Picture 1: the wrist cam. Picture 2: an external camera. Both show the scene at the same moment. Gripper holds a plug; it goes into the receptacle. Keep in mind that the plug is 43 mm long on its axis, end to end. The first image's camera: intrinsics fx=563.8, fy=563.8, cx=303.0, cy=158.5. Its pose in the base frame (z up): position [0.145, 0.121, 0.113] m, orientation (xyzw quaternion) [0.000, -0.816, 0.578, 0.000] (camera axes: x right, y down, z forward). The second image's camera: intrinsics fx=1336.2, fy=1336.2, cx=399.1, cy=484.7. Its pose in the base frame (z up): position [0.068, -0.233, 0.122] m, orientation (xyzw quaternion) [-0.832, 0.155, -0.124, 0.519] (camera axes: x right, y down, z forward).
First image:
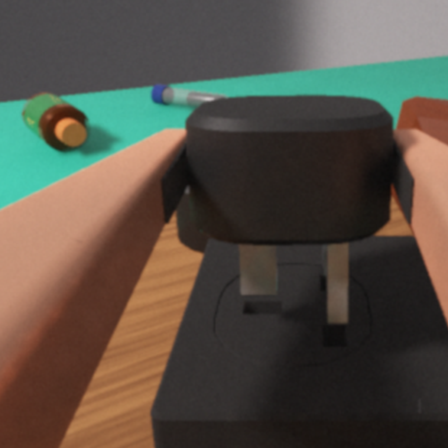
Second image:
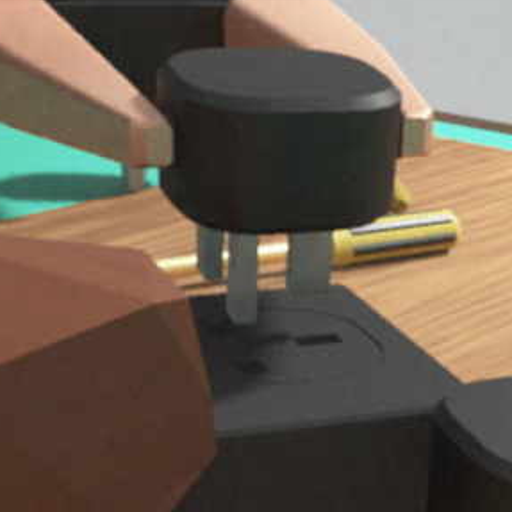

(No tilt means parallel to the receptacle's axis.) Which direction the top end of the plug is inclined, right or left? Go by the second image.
It is inclined to the right.
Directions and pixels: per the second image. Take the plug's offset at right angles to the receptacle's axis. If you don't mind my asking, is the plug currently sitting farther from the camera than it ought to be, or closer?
farther
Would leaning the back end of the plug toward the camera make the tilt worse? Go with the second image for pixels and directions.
Yes
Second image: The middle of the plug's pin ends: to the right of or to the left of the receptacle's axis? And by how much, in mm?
Left, 2 mm
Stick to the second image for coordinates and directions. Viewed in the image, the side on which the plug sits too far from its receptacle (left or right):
Left
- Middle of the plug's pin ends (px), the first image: (292, 292)
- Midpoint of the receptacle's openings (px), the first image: (293, 307)
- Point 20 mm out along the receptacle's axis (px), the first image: (292, 233)
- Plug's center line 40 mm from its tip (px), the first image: (290, 119)
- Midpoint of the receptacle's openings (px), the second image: (281, 343)
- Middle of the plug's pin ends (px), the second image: (271, 292)
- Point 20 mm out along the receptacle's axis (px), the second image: (281, 243)
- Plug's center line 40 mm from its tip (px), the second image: (280, 88)
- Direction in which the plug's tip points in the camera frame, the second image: [-0.09, 0.86, 0.51]
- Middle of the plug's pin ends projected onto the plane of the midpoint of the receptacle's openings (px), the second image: (271, 332)
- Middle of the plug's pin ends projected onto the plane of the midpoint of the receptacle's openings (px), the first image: (292, 323)
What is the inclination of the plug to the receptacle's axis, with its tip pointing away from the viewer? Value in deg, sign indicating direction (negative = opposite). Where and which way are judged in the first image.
-6
